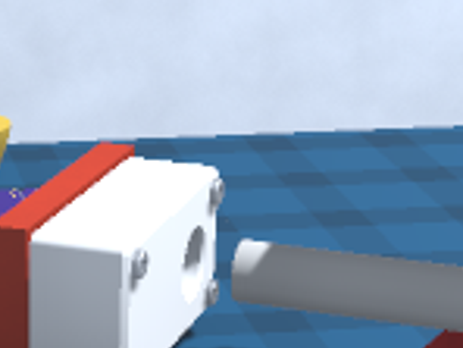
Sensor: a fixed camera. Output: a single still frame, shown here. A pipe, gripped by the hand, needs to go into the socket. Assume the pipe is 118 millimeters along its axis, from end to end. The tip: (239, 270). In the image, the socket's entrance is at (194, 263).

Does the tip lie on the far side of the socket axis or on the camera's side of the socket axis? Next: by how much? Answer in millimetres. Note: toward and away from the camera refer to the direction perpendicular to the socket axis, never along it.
Unclear from this view: somewhere between 9.0 mm to the camera's side and 3.0 mm to the far side. A closer look or another angle would help.

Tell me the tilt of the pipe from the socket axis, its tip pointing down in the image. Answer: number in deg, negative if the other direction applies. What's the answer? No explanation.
0

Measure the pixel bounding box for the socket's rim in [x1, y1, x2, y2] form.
[183, 229, 204, 297]

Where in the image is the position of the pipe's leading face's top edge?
(244, 239)

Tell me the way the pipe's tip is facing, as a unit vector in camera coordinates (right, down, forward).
[-0.92, -0.17, 0.36]

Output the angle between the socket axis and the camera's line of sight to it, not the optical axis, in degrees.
74

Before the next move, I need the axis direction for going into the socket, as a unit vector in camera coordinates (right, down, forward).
[-0.92, -0.17, 0.36]

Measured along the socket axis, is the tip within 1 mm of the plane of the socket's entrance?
No

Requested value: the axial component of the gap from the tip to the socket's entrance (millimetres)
12.2

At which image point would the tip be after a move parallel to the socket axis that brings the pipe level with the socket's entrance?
(193, 264)
